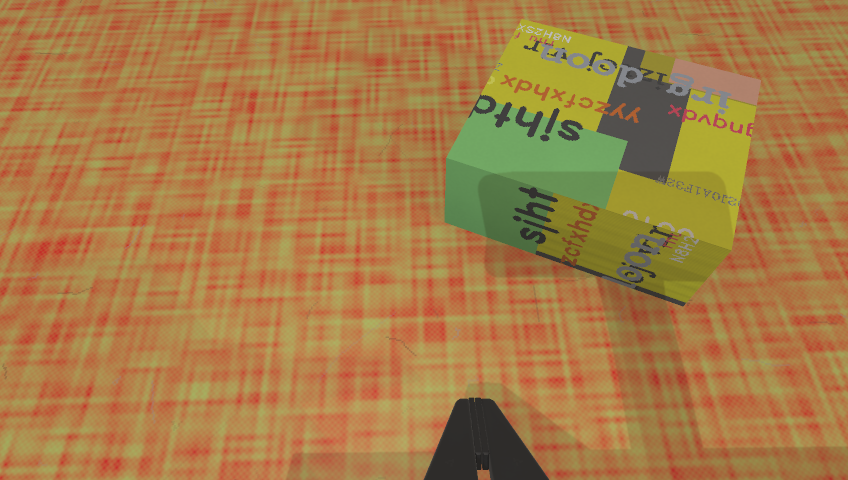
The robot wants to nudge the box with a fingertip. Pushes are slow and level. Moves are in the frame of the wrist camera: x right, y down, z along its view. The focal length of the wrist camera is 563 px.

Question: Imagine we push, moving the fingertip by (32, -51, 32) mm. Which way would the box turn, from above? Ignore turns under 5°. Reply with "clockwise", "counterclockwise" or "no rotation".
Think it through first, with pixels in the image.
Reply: The push goes from (474, 404) to (579, 191).
In the image, it goes mostly up.
The center of mass is at (597, 153). Projected to the push's height, it's at (594, 162).
The push's line passes through the center of mass.
Pushing up, through the center of mass, slides it with almost no turn.
Answer: no rotation

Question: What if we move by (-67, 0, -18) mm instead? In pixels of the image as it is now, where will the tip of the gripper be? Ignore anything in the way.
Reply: (136, 431)

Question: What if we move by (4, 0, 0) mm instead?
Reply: (493, 404)

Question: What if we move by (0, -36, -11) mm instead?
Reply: (479, 247)
